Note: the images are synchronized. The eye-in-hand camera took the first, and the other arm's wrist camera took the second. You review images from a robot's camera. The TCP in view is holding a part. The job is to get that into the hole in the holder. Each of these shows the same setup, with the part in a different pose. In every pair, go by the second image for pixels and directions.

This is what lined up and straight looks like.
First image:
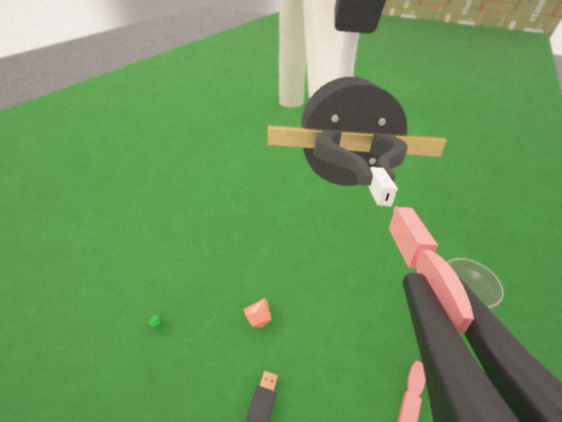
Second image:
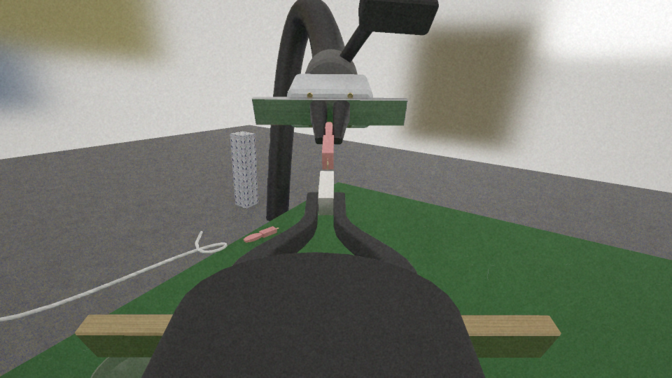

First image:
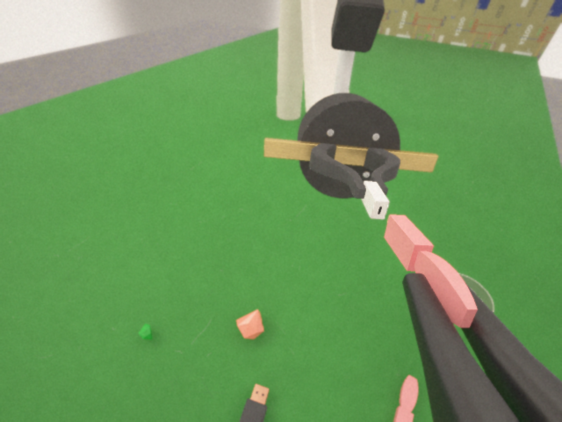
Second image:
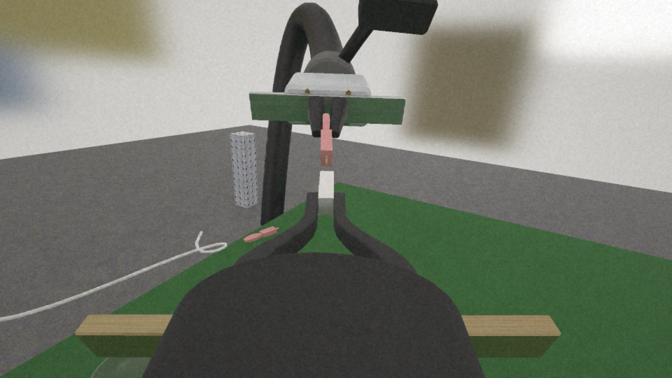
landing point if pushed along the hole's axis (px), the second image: (326, 176)
